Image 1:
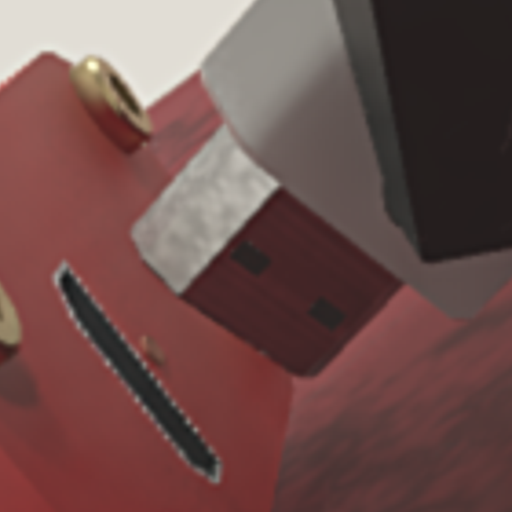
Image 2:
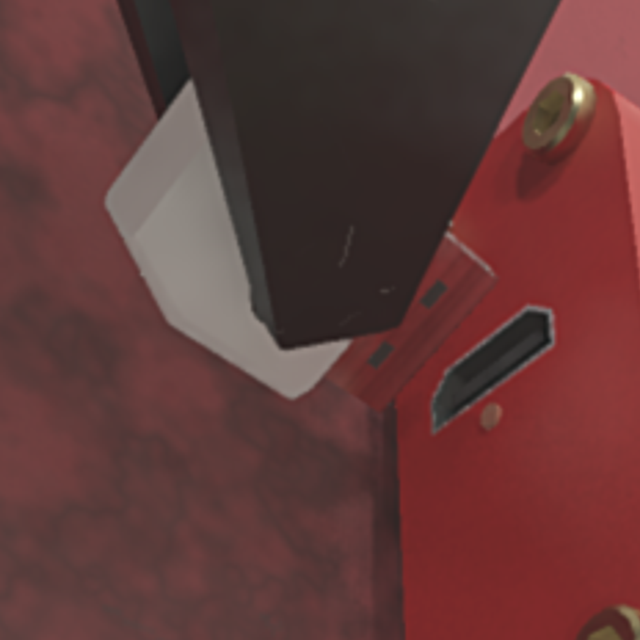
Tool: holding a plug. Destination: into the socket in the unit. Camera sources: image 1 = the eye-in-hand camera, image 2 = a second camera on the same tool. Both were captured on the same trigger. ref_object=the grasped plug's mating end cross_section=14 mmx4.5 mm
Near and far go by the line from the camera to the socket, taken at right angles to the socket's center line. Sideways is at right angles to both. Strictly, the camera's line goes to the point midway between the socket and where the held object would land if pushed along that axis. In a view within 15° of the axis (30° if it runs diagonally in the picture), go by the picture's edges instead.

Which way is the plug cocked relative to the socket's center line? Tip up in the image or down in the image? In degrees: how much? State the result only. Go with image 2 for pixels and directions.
8° down
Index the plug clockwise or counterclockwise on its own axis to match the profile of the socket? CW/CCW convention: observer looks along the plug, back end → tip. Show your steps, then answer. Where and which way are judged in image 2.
Across its tip, its midline runs from (372, 399) to (488, 267)
Matched to the socket, that would run from (363, 372) to (499, 295)
So it's rolled about 27° counterclockwise
So: clockwise
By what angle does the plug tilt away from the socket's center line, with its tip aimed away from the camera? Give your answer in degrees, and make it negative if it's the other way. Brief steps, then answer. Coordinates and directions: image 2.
If it were straight, the plug would be seen about 59° from end-on
It's seen about 50° from end-on
Its back end leans 59 - 50 = 9° toward the camera, so its tip points away from the camera
So: 9
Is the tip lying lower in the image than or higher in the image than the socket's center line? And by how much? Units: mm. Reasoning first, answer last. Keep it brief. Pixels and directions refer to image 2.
Tip at (429, 335), socket at (488, 365)
Gap along the axis ≈ 6.6 mm
Pushed straight in, it lands at (488, 365)
Its miss has a component of 0.0 px down in the image
Scale that way ≈ 12.41 px/mm
Offset = 0.0 / 12.41 = 0.0 mm
So: 0.0 mm
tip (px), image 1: (228, 318)
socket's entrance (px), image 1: (139, 380)
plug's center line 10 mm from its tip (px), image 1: (346, 191)
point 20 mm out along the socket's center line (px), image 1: (420, 186)
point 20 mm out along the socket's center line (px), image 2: (293, 267)
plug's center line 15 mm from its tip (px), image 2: (303, 240)
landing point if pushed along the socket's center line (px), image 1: (139, 380)
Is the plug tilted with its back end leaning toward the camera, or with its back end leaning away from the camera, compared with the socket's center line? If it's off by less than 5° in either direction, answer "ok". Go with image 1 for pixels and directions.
ok
